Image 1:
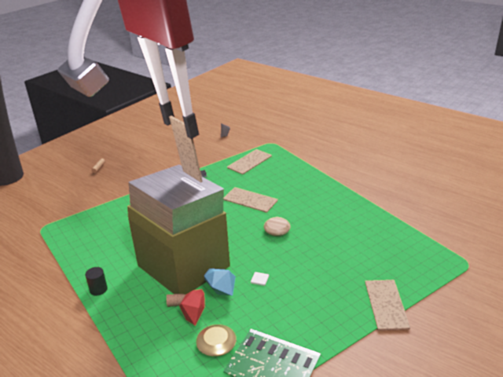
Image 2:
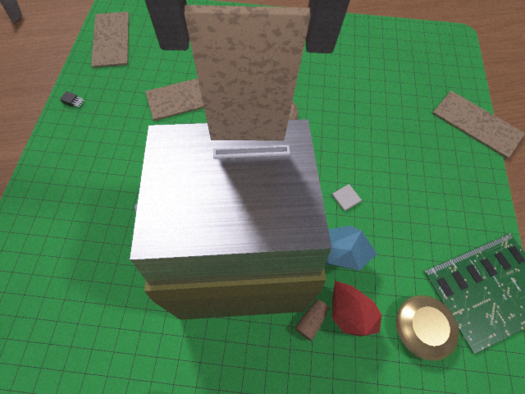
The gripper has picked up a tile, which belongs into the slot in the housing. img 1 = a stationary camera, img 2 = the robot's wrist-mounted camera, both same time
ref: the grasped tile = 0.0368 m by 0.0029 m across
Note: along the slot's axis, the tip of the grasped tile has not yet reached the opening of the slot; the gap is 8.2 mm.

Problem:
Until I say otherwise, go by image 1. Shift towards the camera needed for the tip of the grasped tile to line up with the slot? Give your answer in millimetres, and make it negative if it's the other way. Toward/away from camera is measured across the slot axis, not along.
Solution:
2.3
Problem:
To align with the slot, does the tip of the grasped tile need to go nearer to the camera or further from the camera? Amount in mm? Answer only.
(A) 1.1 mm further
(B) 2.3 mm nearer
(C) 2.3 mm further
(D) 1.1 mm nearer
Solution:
B
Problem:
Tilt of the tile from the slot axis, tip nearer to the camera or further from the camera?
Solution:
further
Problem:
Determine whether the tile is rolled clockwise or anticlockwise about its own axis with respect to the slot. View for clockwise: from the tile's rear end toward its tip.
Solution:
clockwise
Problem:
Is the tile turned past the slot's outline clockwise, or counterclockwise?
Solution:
clockwise
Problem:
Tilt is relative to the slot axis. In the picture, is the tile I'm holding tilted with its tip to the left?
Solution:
No
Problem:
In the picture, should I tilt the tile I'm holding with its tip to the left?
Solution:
Yes
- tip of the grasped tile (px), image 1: [192, 176]
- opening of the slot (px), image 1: [192, 183]
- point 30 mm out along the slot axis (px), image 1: [192, 161]
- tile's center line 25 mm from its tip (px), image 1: [188, 160]
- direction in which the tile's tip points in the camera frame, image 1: [0.12, 0.77, 0.62]
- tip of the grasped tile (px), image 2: [247, 138]
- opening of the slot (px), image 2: [251, 150]
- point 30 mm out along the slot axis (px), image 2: [250, 107]
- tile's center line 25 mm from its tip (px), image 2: [247, 111]
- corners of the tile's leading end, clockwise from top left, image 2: [210, 135], [283, 135], [284, 140], [210, 140]
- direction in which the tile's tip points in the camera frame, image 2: [-0.04, 0.31, 0.95]
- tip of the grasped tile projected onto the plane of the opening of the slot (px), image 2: [248, 148]
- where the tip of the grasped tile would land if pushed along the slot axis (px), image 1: [192, 182]
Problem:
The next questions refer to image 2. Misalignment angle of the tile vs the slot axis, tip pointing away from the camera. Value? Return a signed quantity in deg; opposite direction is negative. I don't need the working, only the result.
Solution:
14
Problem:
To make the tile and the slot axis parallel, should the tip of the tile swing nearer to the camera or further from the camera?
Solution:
nearer
